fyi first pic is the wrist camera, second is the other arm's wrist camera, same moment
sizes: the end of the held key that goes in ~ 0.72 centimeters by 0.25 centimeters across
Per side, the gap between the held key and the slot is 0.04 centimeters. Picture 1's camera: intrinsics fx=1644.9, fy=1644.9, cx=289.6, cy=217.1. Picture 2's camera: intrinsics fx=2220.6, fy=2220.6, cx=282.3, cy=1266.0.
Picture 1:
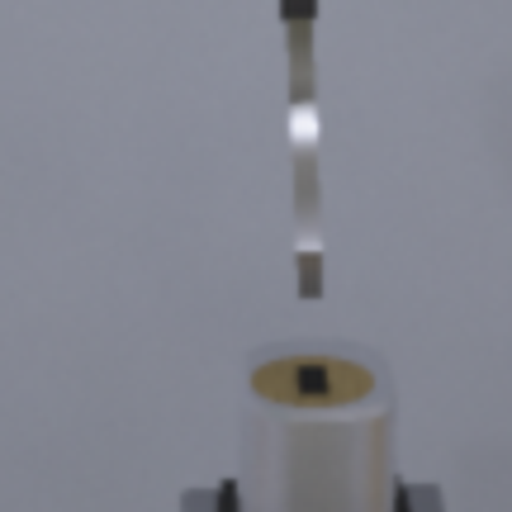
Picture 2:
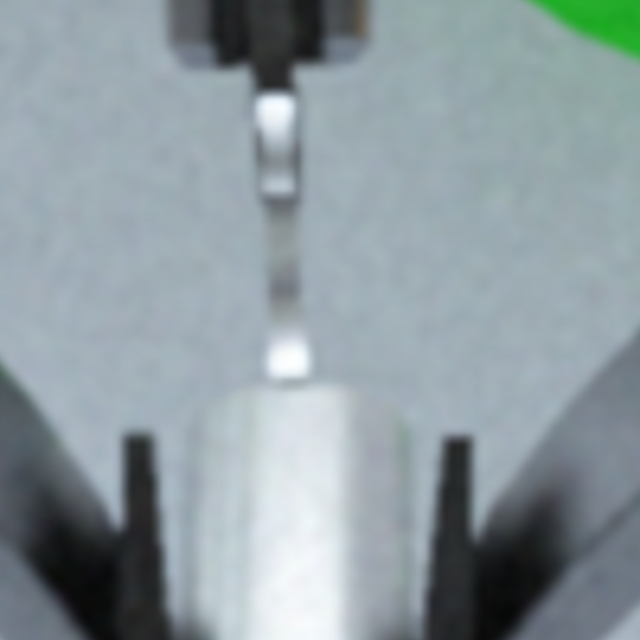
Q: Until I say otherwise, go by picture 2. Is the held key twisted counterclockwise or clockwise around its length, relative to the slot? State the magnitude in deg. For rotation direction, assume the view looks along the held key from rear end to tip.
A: Clockwise, 2.8°
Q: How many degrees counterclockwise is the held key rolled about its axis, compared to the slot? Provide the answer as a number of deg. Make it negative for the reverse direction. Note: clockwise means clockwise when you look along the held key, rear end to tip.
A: -2.8
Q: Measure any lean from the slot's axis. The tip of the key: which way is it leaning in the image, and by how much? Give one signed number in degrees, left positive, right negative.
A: -2.9°
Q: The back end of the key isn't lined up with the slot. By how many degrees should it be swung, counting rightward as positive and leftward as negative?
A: +2.9°
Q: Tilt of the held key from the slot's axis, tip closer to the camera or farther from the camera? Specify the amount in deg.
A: Farther, 0.1°
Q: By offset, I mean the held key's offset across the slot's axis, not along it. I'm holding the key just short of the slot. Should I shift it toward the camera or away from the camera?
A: I should shift it toward the camera.
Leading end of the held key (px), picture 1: (311, 294)
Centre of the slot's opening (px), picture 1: (312, 381)
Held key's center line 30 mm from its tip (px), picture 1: (299, 11)
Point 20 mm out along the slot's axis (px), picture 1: (314, 200)
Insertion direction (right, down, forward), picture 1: [-0.01, 0.95, 0.32]
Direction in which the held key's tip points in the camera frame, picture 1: [0.04, 0.94, 0.33]
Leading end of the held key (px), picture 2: (290, 390)
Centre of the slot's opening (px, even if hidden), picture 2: (290, 467)
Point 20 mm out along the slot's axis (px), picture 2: (294, 280)
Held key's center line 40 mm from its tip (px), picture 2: (272, 51)
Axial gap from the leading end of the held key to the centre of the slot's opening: 9.3 mm
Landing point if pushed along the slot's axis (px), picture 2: (288, 480)
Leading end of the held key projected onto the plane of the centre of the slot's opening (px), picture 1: (309, 376)
